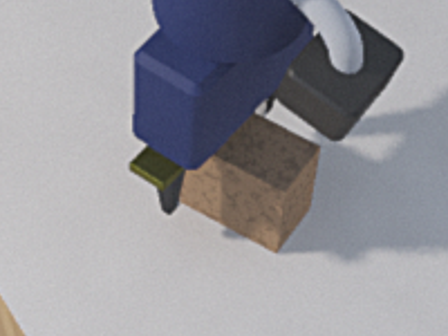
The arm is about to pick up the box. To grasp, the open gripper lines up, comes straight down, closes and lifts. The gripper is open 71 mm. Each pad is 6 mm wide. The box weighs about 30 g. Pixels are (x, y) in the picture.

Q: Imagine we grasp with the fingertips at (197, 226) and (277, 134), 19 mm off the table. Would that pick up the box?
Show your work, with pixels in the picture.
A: Way in: clear.
The fingers overlap it by 33 mm from their tips.
Width at the pads: 33 mm
Once gripped, the pads press on it head-on.
Weight: about 30 g
Center of mass: (239, 170), 1 mm horizontally from the middle of where it's gripped
The pads can hold that.
Answer: Yes
